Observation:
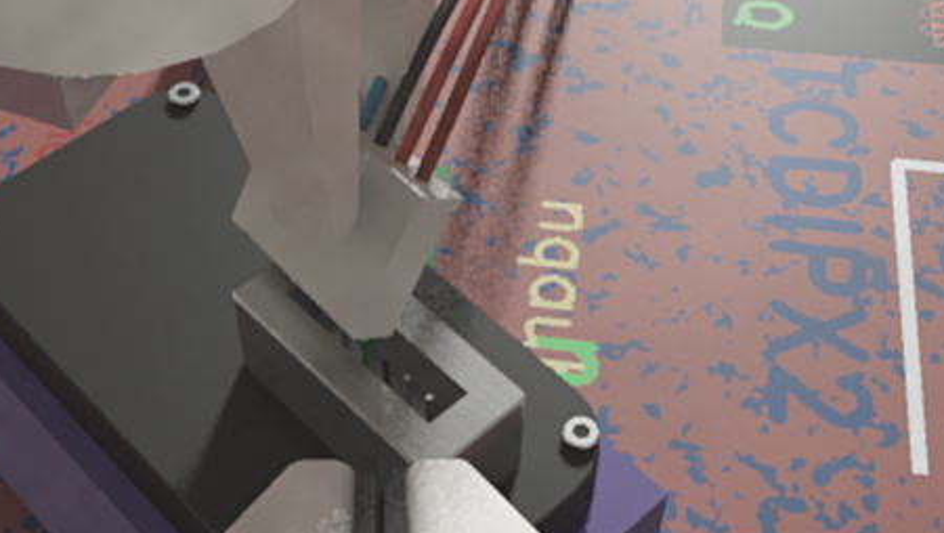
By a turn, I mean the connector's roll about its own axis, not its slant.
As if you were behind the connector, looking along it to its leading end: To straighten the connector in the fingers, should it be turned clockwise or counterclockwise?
Counterclockwise
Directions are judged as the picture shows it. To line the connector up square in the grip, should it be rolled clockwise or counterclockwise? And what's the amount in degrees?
Counterclockwise, 33.6 degrees
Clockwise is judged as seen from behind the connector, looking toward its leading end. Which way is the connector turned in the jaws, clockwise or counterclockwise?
Clockwise
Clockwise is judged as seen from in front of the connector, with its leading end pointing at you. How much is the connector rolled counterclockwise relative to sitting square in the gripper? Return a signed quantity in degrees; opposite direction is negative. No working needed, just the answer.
+33.6
